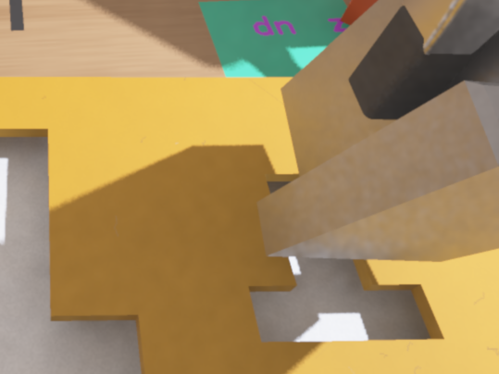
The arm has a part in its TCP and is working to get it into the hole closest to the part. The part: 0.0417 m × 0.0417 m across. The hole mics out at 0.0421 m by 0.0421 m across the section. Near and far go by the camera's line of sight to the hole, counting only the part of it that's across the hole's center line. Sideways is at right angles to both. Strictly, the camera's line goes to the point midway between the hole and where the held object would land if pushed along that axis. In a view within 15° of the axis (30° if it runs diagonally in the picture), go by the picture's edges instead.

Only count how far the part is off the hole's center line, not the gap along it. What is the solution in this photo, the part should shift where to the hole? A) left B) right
B
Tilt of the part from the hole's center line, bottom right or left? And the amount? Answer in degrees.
left, 11.8°
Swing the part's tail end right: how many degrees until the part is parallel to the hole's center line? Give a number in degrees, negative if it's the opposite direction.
-11.8
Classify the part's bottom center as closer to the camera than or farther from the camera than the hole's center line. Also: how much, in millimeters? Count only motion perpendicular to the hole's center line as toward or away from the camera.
farther, 8 mm
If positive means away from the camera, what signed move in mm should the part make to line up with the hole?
-8 mm
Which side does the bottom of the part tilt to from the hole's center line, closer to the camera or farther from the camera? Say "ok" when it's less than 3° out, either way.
ok
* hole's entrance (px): x=323, y=249
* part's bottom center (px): x=329, y=170
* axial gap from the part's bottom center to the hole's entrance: 16 mm
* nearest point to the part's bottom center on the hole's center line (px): x=352, y=222
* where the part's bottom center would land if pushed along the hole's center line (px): x=303, y=200
